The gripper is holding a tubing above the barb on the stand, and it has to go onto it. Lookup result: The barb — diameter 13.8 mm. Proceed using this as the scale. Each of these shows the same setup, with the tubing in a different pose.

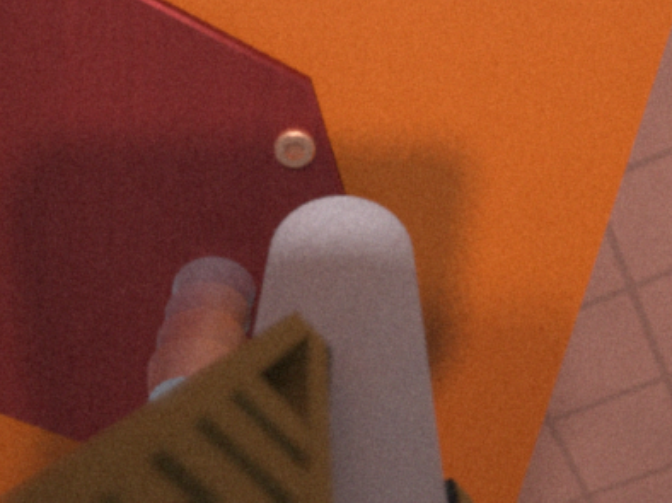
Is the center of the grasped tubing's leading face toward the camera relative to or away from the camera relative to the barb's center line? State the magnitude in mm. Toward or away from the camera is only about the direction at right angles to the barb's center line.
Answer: toward, 27.5 mm

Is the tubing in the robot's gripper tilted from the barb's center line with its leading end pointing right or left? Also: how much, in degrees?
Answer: right, 2°

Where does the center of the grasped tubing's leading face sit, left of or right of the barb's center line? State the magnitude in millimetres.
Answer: right, 17.6 mm

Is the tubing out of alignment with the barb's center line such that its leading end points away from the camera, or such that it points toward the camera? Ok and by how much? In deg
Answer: away, 2°
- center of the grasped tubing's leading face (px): [341, 258]
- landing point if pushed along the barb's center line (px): [341, 255]

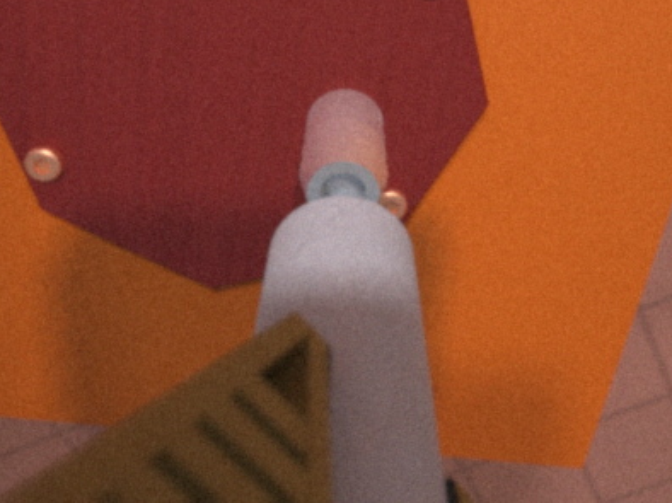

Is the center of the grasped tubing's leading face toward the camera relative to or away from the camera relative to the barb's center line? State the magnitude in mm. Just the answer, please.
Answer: 0.0 mm

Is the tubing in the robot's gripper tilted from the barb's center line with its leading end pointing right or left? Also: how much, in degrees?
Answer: 0°

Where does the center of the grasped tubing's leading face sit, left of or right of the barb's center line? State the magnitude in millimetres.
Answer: 0.0 mm

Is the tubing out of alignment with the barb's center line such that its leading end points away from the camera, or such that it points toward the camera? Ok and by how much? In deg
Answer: 0°
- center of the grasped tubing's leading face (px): [341, 258]
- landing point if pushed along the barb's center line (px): [343, 193]

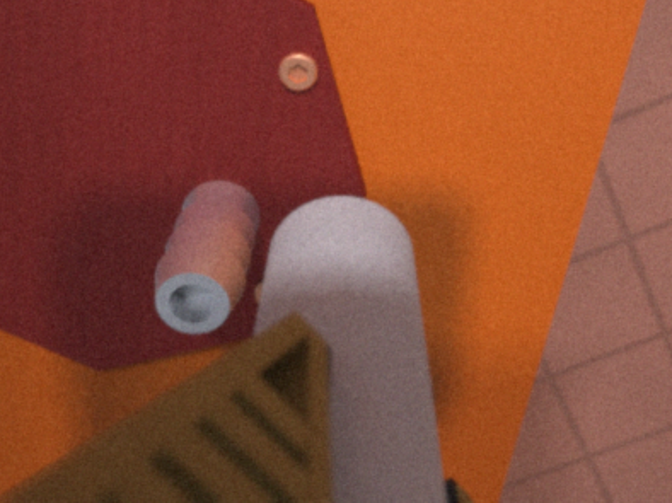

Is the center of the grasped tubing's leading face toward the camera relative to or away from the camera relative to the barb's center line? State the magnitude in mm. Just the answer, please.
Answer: toward, 19.1 mm

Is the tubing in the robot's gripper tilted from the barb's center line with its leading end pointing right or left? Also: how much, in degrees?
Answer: 0°

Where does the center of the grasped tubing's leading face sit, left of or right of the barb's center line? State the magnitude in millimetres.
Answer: right, 18.6 mm

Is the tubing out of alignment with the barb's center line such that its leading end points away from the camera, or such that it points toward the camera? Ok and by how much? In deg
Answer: 0°
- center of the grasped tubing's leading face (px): [341, 258]
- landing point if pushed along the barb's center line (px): [342, 214]

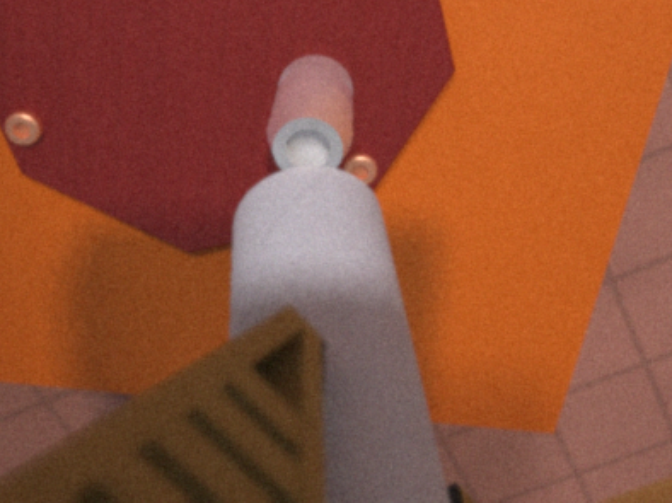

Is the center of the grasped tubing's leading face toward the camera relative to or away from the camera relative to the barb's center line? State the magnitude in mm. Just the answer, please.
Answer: toward, 1.2 mm

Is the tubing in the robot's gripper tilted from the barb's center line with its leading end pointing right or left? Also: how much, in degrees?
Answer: left, 8°

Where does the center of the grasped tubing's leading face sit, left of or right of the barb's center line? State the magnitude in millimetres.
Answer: right, 1.3 mm

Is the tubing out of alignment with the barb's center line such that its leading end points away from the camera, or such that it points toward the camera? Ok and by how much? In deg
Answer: toward, 8°
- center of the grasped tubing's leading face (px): [308, 224]
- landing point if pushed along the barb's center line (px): [317, 143]

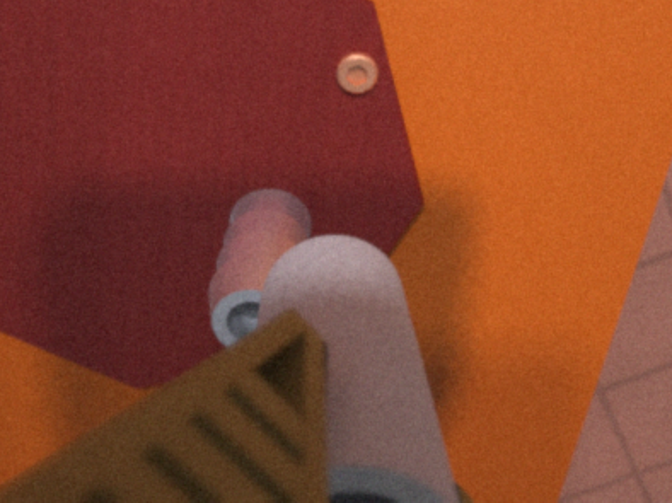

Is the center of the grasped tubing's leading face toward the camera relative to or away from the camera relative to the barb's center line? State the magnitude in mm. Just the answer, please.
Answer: toward, 8.0 mm

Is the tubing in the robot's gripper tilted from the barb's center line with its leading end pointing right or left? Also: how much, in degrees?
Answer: left, 2°

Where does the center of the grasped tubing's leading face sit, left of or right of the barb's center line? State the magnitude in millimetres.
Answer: right, 10.3 mm

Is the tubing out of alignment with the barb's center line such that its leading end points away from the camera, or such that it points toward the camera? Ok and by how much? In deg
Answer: away, 11°
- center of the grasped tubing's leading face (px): [332, 301]
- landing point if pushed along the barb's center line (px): [333, 281]

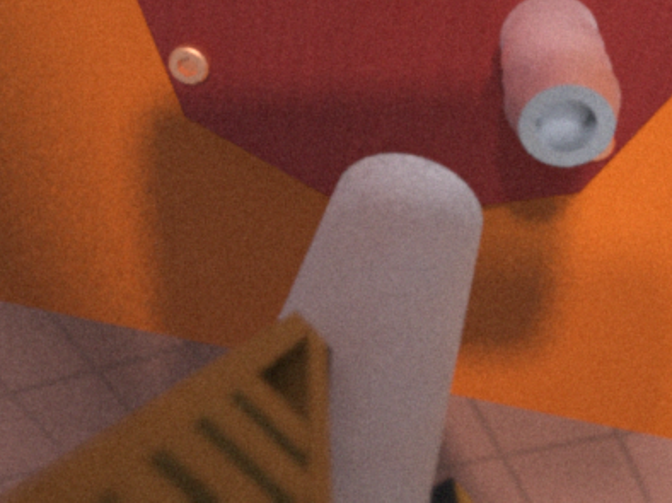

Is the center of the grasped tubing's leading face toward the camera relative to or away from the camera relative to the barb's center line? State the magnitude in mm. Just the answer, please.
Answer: away, 10.6 mm

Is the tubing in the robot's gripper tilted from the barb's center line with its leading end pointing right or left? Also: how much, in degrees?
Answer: right, 8°

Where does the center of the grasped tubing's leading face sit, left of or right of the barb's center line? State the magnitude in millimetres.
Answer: left, 18.5 mm

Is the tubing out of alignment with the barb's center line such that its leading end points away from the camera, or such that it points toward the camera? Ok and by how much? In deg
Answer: toward, 8°
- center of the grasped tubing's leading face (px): [408, 209]
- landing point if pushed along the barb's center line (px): [409, 200]

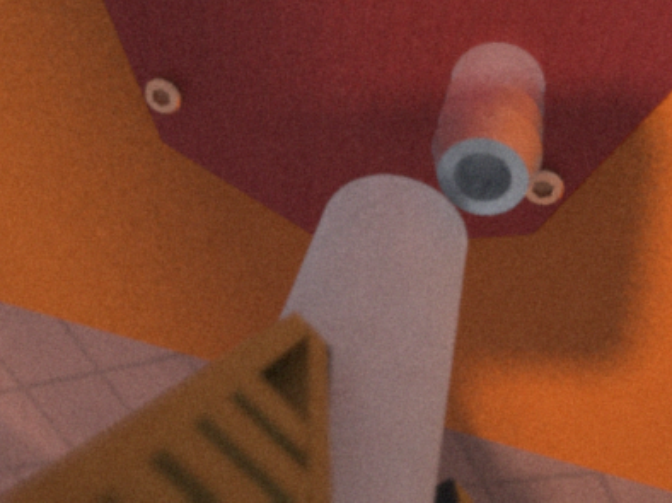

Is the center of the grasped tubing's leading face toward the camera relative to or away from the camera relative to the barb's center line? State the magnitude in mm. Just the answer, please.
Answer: away, 10.4 mm

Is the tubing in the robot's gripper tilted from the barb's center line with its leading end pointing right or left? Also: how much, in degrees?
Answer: left, 1°

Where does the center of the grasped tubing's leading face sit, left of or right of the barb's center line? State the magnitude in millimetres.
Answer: left, 8.7 mm

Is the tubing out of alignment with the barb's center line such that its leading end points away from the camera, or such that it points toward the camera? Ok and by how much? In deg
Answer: toward, 2°
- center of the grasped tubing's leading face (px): [394, 234]
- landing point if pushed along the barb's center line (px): [396, 226]

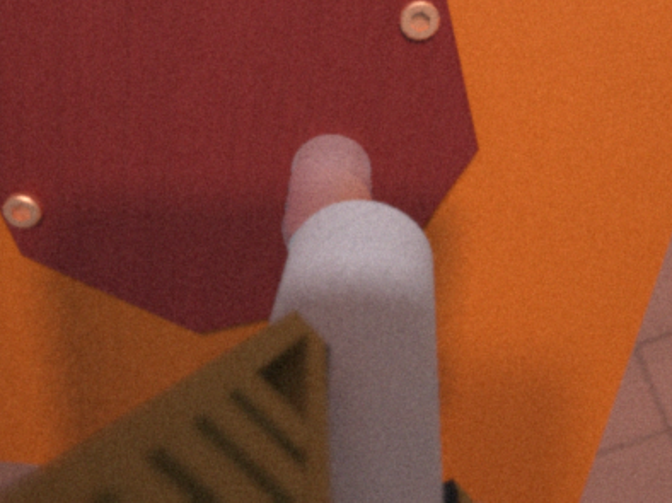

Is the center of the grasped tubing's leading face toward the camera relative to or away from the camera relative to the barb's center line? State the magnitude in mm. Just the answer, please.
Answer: toward, 5.5 mm

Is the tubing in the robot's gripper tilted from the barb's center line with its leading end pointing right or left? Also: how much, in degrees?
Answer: right, 4°

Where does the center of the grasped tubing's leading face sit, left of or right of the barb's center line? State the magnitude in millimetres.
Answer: right, 4.7 mm

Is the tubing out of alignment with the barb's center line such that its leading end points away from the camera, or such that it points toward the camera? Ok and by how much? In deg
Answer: away, 1°
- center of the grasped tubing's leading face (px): [361, 262]
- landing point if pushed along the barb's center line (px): [360, 218]
